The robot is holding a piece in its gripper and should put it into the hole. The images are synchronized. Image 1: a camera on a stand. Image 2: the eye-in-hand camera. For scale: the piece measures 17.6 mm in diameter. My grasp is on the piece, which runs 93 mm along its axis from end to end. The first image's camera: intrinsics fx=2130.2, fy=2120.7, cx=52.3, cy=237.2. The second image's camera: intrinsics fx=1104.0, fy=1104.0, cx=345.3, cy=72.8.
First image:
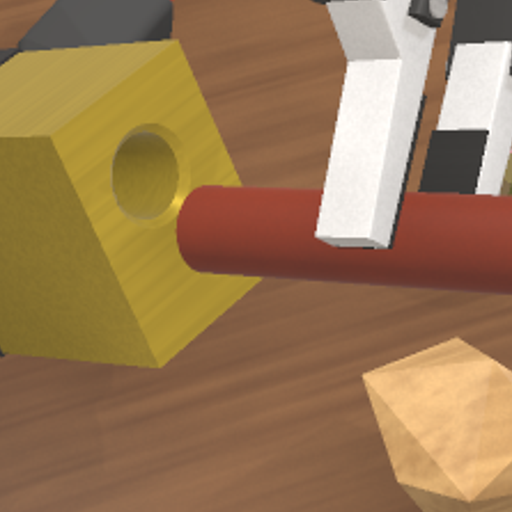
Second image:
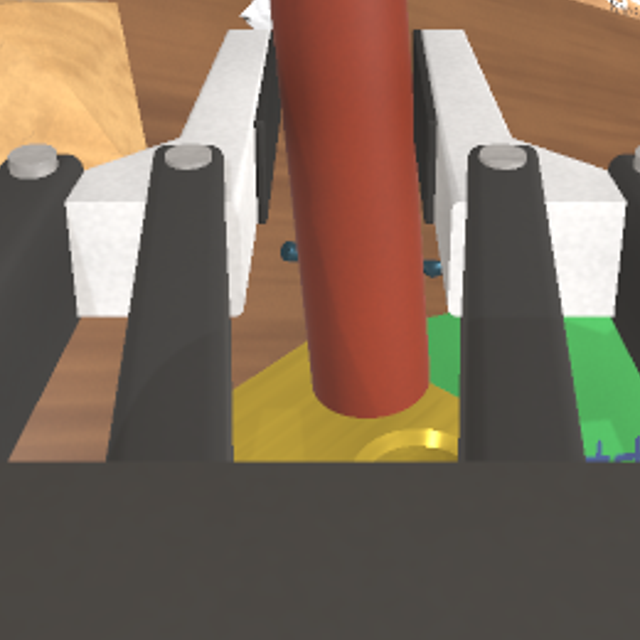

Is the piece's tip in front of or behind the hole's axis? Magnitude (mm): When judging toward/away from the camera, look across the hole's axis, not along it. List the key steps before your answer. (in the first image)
The first image: tip at (205, 229), hole at (151, 175)
The second image: tip at (370, 378), hole at (424, 478)
Let g be the gap along the axis, d the offset away from the first image's camera, and s the offset downward in the first image
s ≈ 10.7 mm
In the first image it looks 10.7 mm out along the axis: 0.66 g + 0.75 d - 0.01 s = 10.7
In the second image it looks 13.1 mm out along the axis: 0.74 g - 0.28 d + 0.61 s = 13.1
Solving: g = 10.8 mm, d = 4.9 mm
Answer: behind, 4.9 mm
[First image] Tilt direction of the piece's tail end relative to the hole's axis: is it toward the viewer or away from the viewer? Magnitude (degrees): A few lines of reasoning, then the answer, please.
Tip at (205, 229)
50 mm back along its center line: (412, 240)
If it were straight, that would be at (393, 233)
The difference has a component of 20.5 px away from the viewer
At about 3.73 px/mm, that's 20.5 / 3.73 = 5.5 mm
Its tail end leans asin(5.5 / 50) = 6° that way, so its tip points toward the viewer
Answer: away, 6°
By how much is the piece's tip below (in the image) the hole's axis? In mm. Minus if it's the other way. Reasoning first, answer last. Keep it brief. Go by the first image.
Tip at (205, 229), hole at (151, 175)
Gap along the axis ≈ 10.8 mm
Pushed straight in, it lands at (169, 228)
Its miss has a component of 52.5 px toward the bottom of the picture
Scale that way ≈ 4.92 px/mm
Offset = 52.5 / 4.92 = 10.7 mm
Answer: +10.7
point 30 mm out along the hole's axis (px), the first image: (255, 174)
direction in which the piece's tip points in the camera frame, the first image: [-0.71, -0.04, 0.71]
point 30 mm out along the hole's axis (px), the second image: (437, 303)
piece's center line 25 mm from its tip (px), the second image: (358, 233)
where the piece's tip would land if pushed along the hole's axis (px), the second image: (367, 436)
